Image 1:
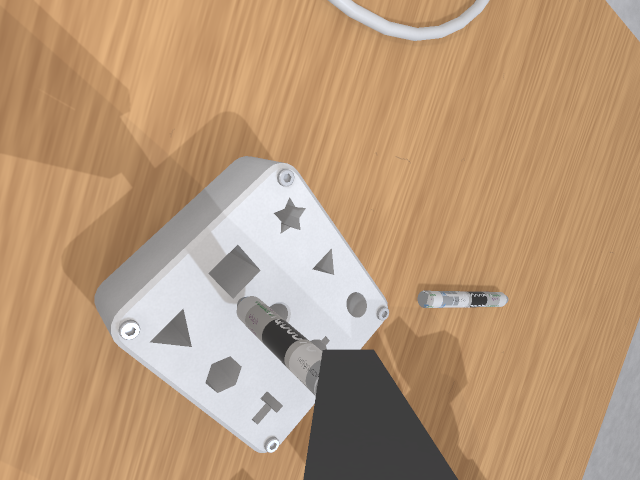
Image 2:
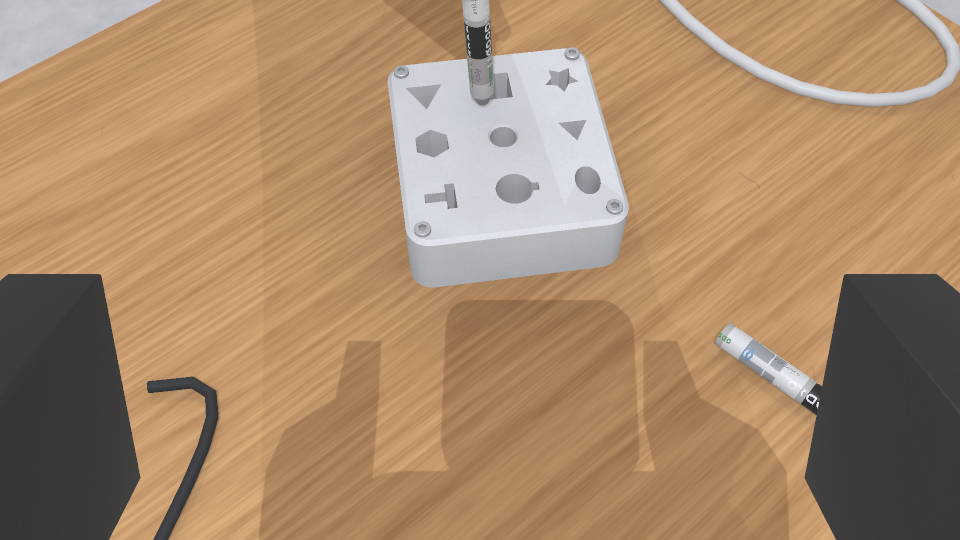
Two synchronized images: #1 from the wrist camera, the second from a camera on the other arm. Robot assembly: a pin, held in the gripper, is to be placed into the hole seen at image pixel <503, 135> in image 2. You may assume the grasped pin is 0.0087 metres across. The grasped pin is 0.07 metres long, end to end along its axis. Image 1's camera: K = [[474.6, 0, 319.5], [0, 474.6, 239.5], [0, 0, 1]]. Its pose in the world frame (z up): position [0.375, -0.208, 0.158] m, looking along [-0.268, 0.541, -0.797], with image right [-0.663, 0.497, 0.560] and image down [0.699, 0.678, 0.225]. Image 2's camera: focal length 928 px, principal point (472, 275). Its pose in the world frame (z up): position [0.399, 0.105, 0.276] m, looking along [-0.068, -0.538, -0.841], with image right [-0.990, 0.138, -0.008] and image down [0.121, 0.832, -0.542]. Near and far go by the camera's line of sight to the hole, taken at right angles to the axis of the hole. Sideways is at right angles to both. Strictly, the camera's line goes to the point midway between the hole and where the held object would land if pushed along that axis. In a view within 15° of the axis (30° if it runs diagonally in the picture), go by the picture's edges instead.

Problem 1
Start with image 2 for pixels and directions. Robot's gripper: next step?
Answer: Tilt the pin's back end 3.1° right, pivoting on its tip. Move the pin 7.5 mm right and 14.1 mm closer to the camera. Then push it straight in.
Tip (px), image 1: (243, 303)
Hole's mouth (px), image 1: (277, 317)
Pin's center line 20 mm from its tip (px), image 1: (270, 328)
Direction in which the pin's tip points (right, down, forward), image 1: [-0.51, -0.24, 0.83]
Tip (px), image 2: (482, 101)
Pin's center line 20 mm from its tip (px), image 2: (479, 59)
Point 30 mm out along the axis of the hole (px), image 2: (505, 73)
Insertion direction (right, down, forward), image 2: [0.01, 0.54, 0.84]
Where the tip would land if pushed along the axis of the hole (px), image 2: (482, 105)
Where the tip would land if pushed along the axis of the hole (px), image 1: (240, 301)
